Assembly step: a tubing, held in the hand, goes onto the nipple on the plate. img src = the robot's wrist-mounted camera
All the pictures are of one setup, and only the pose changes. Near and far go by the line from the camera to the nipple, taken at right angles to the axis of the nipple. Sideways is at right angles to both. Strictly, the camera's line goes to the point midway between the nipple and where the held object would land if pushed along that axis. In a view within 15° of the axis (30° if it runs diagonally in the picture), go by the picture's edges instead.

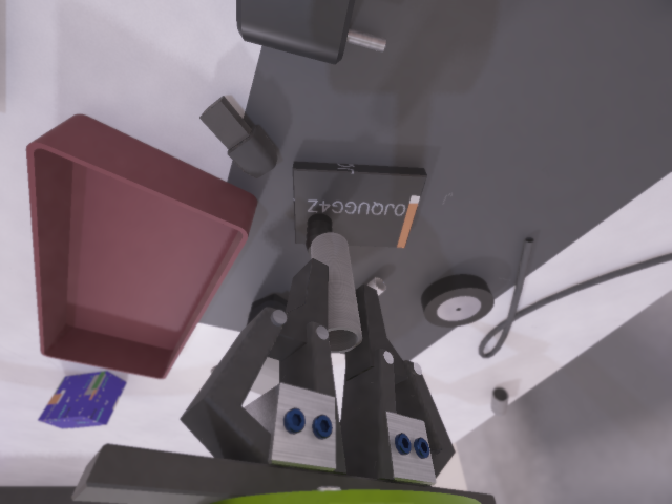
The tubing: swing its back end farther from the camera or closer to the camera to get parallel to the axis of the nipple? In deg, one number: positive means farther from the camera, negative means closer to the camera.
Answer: 1

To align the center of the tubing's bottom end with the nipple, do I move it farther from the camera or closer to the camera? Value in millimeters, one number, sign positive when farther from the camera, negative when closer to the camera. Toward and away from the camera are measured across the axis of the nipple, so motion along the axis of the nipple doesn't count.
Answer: 9

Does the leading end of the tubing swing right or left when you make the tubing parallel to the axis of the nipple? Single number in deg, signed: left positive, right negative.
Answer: -3
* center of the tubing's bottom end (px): [329, 246]
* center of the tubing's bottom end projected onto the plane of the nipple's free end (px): [329, 239]
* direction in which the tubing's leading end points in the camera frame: [-0.08, -0.69, 0.72]

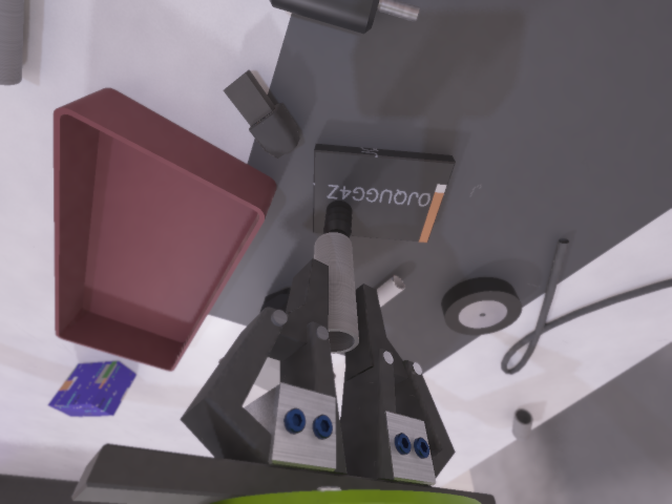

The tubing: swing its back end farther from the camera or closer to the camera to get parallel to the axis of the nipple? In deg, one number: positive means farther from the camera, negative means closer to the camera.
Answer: -2

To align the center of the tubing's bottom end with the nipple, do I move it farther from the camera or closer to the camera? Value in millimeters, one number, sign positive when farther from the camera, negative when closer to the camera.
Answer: -2

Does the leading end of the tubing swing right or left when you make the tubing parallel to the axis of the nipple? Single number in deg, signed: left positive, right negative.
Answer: -4
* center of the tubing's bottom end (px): [333, 245]
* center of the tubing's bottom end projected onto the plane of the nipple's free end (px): [333, 240]
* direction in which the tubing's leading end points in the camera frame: [-0.01, -0.70, 0.71]

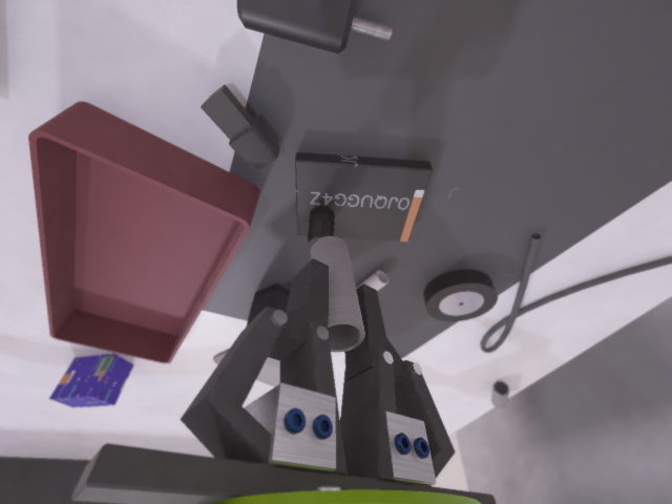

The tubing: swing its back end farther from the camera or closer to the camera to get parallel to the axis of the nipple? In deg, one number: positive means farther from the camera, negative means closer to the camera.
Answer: 9

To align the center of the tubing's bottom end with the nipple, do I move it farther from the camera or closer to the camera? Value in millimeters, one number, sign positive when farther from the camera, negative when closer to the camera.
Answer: 3

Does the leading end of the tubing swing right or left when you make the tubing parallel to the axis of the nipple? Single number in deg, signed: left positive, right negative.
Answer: -6
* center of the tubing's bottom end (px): [329, 251]
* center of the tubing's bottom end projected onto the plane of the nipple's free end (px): [329, 241]
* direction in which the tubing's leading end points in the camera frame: [-0.10, -0.61, 0.79]

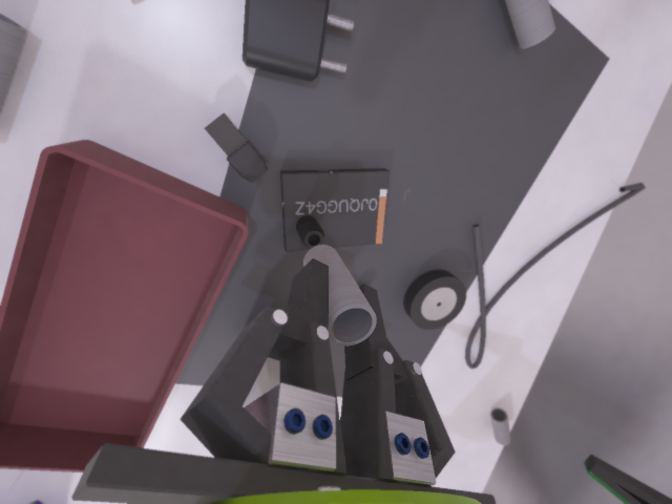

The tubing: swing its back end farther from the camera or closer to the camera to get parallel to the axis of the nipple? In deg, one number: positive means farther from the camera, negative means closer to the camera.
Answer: 0

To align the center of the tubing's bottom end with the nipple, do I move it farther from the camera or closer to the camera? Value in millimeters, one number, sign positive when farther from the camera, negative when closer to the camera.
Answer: 0

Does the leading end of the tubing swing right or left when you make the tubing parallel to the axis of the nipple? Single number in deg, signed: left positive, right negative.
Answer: 0
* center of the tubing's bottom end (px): [321, 261]
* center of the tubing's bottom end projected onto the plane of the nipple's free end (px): [311, 241]
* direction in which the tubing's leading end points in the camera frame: [-0.26, -0.42, 0.87]

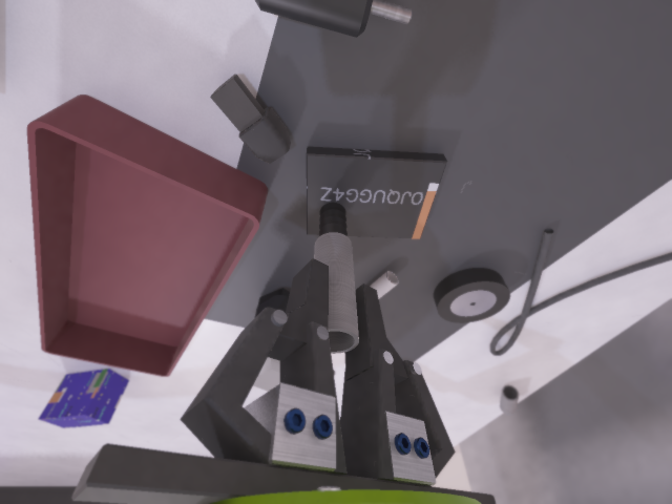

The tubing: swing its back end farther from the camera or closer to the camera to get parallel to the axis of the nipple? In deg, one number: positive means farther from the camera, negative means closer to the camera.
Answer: 0

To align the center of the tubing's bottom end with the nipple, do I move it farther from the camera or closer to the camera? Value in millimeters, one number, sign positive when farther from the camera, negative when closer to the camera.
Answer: 0

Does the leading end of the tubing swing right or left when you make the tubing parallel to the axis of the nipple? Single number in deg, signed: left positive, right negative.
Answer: 0
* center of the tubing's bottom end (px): [333, 245]
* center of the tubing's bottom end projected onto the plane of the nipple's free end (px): [333, 241]
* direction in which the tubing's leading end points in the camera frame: [-0.01, -0.70, 0.71]

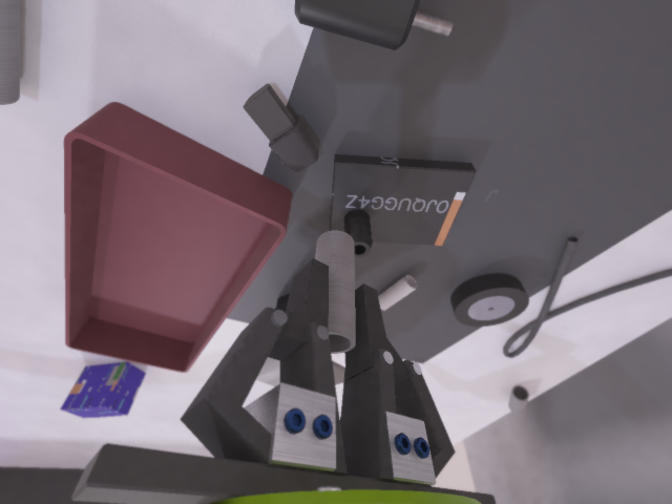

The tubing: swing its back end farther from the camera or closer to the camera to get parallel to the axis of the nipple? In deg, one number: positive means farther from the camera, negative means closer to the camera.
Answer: -2

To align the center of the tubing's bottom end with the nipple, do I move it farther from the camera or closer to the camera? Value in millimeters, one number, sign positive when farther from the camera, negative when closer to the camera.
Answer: 5

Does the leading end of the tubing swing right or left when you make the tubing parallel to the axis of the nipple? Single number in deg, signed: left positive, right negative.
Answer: 1
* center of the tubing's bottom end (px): [335, 243]
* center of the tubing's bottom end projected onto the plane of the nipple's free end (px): [335, 242]
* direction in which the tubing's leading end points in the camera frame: [0.03, -0.74, 0.67]

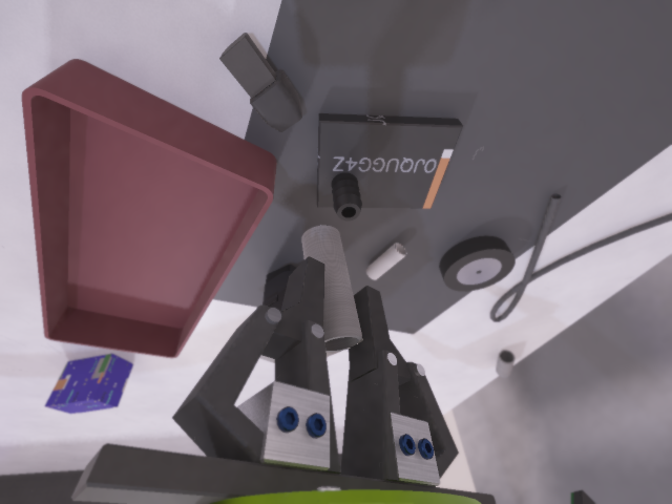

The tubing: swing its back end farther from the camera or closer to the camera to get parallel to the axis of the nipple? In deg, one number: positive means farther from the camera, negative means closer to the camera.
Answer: -8

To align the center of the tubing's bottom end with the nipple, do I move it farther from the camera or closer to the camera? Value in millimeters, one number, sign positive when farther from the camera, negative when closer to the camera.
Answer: -4

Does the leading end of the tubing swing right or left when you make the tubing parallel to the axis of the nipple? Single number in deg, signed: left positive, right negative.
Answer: -5
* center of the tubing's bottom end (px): [320, 237]
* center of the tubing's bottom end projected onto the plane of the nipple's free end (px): [320, 220]
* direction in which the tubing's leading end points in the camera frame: [-0.17, -0.82, 0.55]

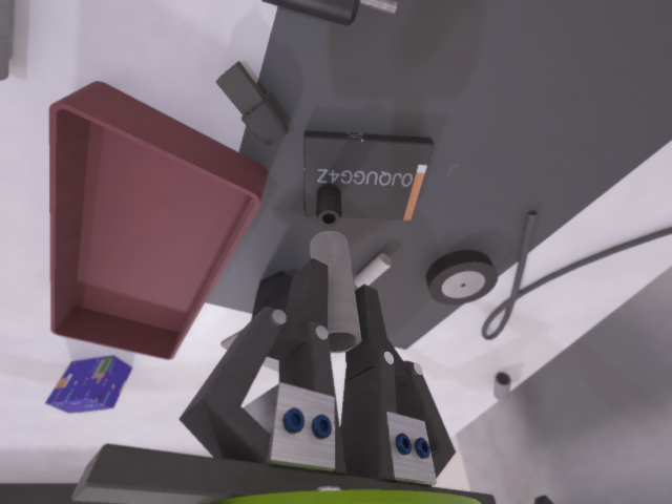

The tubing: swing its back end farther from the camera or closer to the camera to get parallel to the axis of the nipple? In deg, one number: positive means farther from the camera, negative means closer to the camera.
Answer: -2

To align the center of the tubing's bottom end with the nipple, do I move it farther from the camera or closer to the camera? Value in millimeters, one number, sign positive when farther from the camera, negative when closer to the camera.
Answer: 0

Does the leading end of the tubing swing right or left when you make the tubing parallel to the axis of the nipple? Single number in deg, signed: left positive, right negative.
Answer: -3
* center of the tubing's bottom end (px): [329, 244]
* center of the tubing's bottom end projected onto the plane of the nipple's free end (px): [328, 218]
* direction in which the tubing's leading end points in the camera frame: [-0.07, -0.72, 0.69]
